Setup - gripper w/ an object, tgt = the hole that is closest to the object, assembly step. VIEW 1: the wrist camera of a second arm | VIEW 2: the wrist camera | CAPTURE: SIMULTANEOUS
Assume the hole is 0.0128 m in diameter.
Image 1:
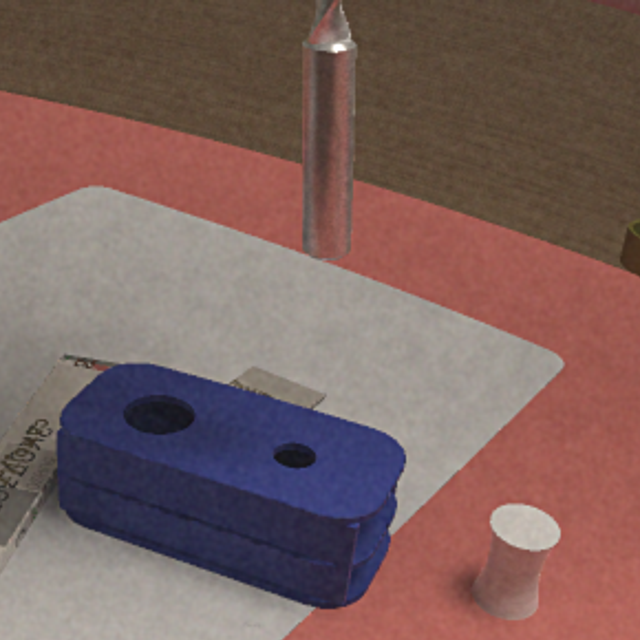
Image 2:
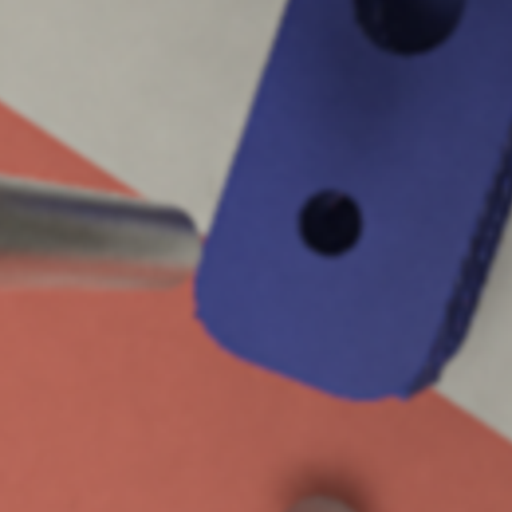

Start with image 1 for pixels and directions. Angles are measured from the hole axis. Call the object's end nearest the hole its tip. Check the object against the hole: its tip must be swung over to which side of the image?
Left
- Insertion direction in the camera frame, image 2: [0.16, 0.00, 0.99]
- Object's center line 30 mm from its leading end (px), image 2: (46, 236)
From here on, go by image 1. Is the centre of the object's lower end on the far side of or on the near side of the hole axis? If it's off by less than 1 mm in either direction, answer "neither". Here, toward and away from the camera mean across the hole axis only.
Near side
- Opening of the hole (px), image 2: (329, 223)
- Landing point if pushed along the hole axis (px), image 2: (313, 236)
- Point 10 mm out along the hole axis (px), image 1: (297, 426)
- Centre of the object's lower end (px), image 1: (326, 251)
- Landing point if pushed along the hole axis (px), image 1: (302, 462)
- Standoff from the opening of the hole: 66.4 mm
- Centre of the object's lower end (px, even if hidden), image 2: (163, 247)
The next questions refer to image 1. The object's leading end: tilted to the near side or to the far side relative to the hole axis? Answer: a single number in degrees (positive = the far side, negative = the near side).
2.5
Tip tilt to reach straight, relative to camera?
2.5° toward the camera.
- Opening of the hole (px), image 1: (294, 455)
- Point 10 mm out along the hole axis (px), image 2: (313, 224)
